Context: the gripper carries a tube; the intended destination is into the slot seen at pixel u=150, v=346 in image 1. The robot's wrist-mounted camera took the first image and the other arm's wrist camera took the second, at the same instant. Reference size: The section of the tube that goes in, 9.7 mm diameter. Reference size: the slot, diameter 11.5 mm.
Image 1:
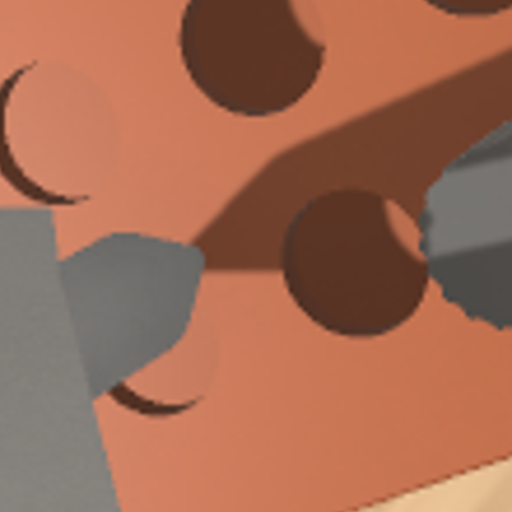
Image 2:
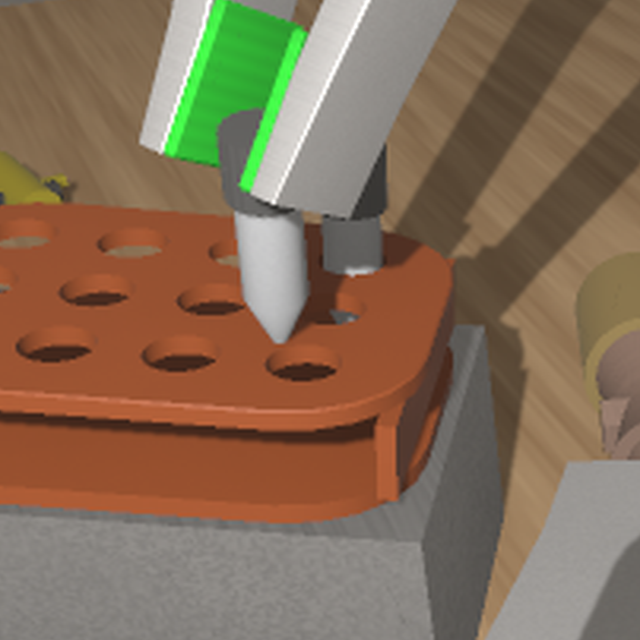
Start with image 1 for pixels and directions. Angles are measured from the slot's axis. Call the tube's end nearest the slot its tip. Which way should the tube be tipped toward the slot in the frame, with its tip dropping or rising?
dropping
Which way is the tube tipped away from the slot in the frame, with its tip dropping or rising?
rising
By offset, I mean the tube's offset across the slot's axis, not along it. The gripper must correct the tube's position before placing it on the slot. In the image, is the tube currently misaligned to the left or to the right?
To the right
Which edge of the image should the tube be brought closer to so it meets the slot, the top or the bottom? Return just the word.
bottom
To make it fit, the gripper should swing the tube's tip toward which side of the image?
Left
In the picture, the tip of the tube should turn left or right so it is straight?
left
